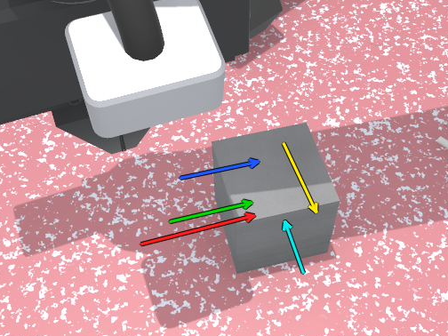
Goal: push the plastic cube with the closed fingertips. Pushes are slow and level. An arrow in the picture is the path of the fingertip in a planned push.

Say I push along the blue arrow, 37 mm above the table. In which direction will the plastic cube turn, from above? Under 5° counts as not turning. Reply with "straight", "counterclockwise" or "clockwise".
clockwise
